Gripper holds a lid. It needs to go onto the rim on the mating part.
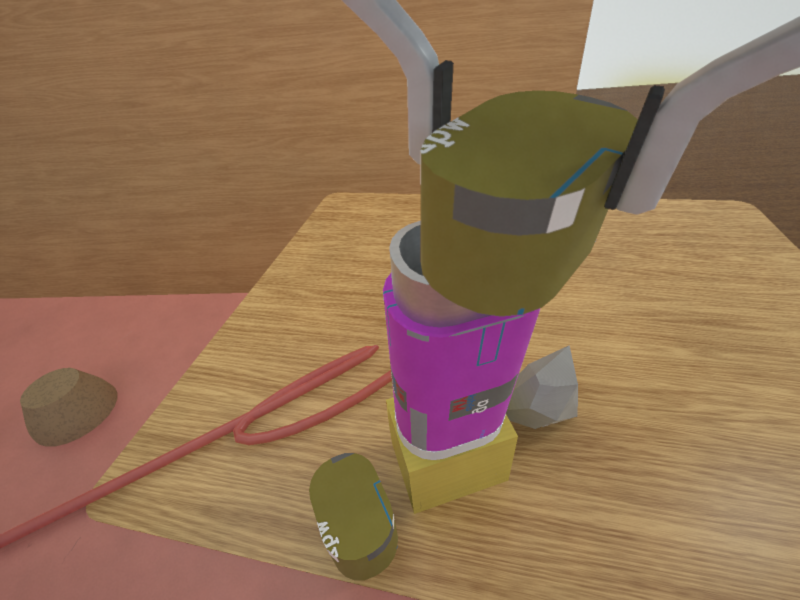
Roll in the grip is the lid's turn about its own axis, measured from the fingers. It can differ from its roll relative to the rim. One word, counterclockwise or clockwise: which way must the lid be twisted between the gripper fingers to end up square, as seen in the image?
counterclockwise

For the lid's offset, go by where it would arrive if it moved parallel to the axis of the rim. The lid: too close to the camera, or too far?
Too close

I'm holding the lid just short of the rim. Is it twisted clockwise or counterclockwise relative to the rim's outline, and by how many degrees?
Counterclockwise, 32 degrees.

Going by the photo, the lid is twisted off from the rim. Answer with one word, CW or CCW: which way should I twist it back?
CW

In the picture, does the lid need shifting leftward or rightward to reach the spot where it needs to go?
It needs shifting leftward.

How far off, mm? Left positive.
-11.0 mm

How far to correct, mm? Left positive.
11.0 mm
